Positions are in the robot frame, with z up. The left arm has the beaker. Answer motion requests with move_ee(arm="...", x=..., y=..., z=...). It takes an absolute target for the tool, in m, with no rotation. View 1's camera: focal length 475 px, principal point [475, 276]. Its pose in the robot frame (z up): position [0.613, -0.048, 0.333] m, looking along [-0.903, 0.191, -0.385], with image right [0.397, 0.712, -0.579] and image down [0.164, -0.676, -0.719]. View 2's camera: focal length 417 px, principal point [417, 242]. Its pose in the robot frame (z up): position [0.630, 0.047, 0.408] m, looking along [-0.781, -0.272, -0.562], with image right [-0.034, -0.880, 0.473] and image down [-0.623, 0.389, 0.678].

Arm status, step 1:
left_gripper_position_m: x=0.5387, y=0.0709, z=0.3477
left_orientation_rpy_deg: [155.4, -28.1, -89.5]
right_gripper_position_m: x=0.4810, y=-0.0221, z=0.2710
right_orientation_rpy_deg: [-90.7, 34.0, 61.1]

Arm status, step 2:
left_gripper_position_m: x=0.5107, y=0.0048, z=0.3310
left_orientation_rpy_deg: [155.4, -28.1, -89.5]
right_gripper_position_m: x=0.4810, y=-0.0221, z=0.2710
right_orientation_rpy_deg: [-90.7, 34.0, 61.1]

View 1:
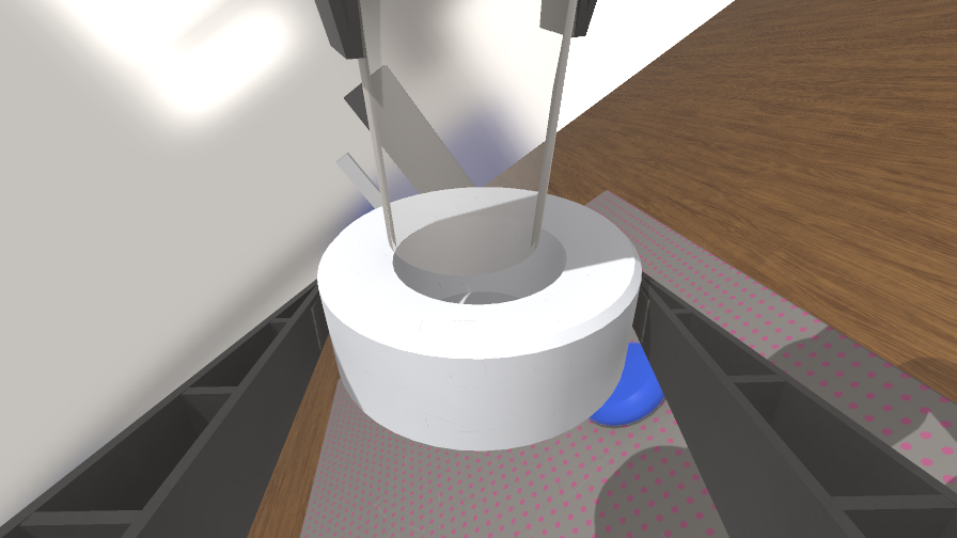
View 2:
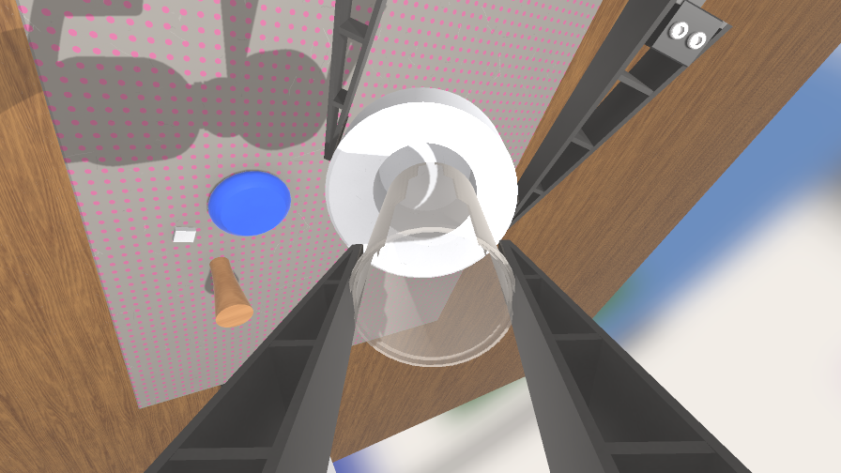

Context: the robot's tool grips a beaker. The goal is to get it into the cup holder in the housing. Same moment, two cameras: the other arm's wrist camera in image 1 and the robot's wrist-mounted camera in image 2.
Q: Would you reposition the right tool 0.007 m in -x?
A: move_ee(arm="right", x=0.4740, y=-0.0221, z=0.2710)
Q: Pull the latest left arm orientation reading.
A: [155.4, -28.1, -89.5]
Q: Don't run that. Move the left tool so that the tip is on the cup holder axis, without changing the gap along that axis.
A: move_ee(arm="left", x=0.5144, y=0.0065, z=0.3285)
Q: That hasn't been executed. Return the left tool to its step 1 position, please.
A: move_ee(arm="left", x=0.5387, y=0.0709, z=0.3477)
